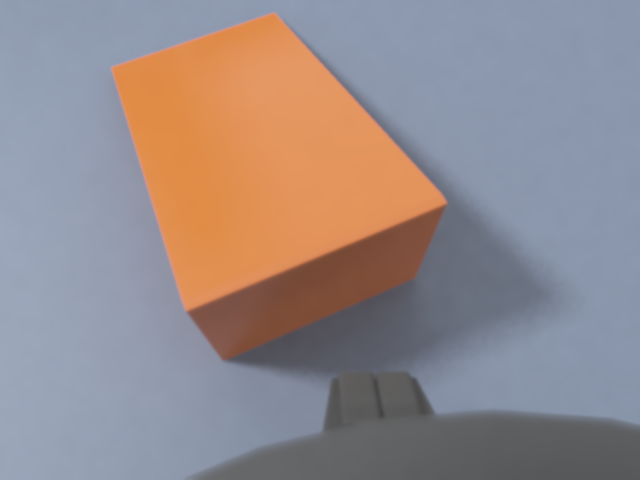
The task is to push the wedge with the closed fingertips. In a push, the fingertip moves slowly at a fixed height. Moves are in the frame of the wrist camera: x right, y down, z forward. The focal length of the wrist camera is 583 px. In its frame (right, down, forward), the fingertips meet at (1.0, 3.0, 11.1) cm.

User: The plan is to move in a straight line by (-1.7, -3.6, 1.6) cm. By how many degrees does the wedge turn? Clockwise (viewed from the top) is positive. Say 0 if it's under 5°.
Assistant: 0
